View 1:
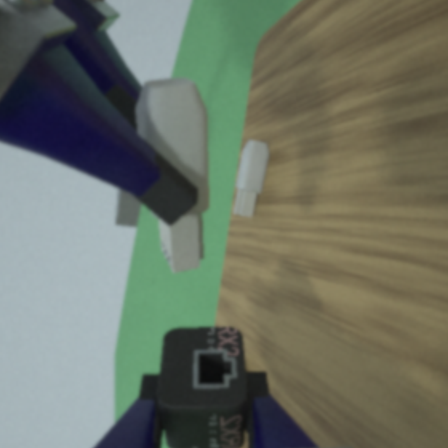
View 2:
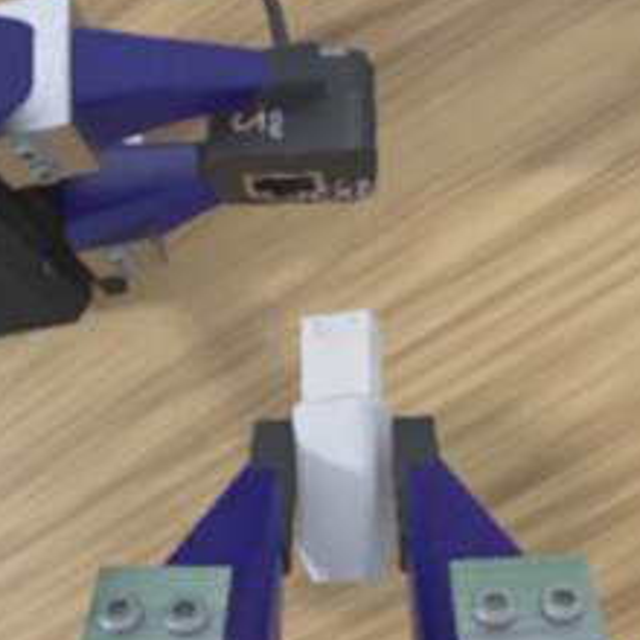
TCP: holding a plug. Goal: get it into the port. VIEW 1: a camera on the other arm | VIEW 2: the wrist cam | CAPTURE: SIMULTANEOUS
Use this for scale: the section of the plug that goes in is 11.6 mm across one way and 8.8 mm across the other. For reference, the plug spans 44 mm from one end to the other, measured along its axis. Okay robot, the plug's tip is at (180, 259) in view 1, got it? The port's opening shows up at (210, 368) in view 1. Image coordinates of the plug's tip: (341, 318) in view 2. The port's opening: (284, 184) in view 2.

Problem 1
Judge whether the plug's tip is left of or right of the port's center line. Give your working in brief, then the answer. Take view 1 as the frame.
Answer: Tip at (180, 259), port at (210, 368)
Gap along the axis ≈ 28.4 mm
Pushed straight in, it lands at (186, 342)
Its miss has a component of 22.7 px left
Scale that way ≈ 3.58 px/mm
Offset = 22.7 / 3.58 = 6.3 mm
Final answer: Left
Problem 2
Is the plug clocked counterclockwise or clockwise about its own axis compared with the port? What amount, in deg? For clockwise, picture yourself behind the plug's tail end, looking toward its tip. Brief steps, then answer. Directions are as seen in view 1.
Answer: Across its tip, its midline runs from (163, 262) to (196, 255)
Matched to the port, that would run from (162, 259) to (197, 258)
So it's rolled about 19° counterclockwise
Final answer: Counterclockwise, 19°
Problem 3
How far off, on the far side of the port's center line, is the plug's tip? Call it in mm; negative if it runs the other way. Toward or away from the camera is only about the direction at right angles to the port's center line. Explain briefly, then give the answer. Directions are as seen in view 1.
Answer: View 1: tip at (180, 259), port at (210, 368)
View 2: tip at (341, 318), port at (284, 184)
Let g be the gap along the axis, d the offset away from view 1's camera, and s the offset to the right in view 1
s ≈ -6.3 mm
In view 1 it looks 27.3 mm out along the axis: 0.69 g + 0.72 d + 0.03 s = 27.3
In view 2 it looks 22.5 mm out along the axis: 0.91 g - 0.06 d + 0.41 s = 22.5
Solving: g = 28.3 mm, d = 11.1 mm
Final answer: 11.1
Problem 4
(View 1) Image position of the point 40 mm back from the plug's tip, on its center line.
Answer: (170, 100)
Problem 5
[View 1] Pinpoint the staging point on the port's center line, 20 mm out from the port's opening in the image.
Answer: (208, 310)
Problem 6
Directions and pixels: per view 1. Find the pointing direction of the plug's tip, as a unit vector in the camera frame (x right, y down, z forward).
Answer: [0.01, 0.74, 0.67]
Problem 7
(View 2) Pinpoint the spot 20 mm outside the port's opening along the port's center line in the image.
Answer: (283, 285)
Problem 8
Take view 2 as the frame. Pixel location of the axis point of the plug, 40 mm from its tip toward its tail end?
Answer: (347, 556)
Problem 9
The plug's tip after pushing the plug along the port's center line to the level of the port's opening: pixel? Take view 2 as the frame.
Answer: (338, 167)
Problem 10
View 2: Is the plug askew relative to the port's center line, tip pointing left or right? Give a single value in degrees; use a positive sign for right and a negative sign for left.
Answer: 0
